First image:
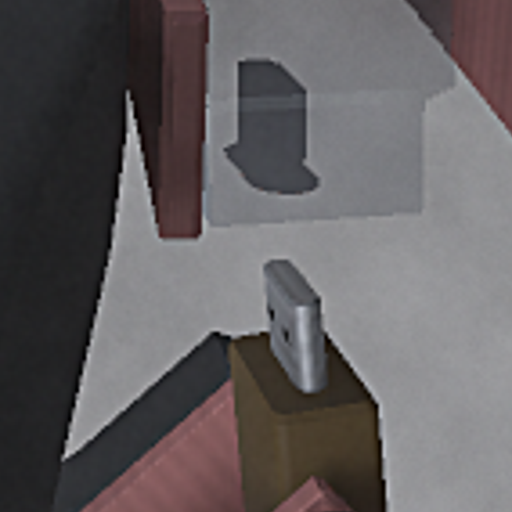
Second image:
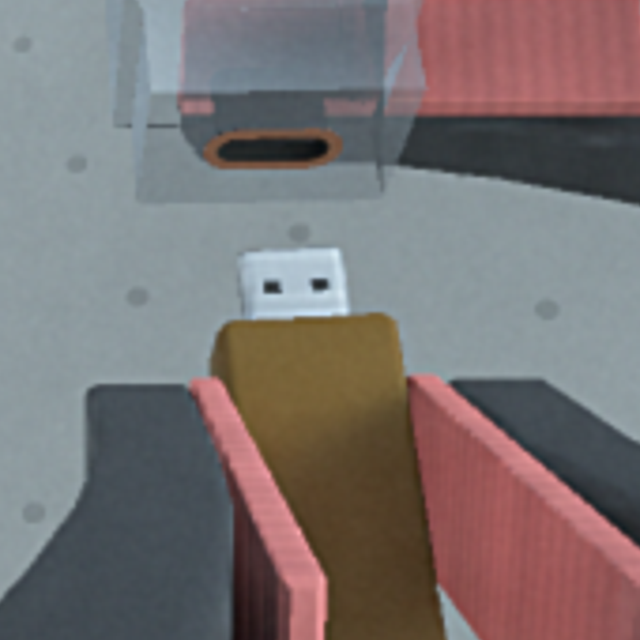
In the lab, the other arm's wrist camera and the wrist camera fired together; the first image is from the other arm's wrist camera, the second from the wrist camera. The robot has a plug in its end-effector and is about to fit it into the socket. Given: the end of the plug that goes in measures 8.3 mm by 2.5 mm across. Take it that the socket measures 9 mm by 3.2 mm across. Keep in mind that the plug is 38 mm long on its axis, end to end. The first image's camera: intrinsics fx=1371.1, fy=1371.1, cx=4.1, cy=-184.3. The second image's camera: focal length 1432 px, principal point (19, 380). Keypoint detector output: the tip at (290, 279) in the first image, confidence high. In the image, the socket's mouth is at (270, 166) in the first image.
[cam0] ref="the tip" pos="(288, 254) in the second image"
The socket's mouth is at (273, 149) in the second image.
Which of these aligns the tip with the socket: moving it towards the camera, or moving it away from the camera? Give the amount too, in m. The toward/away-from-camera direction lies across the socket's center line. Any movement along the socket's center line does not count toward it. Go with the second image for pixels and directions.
Towards, 0.0016 m
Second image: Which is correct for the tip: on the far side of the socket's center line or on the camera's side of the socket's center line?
Far side
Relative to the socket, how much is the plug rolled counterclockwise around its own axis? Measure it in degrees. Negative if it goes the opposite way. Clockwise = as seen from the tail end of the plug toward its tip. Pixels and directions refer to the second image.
1
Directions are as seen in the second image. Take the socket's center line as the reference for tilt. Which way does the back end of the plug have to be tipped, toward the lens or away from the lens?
Toward the lens
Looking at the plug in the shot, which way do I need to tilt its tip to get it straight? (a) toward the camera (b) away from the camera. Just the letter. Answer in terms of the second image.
b
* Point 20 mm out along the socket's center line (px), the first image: (268, 415)
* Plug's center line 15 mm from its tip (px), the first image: (307, 465)
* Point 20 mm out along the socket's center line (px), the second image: (300, 372)
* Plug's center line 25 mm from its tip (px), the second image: (329, 567)
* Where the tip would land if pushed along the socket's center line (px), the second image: (277, 160)
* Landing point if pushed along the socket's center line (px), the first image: (291, 167)
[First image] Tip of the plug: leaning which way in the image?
Left
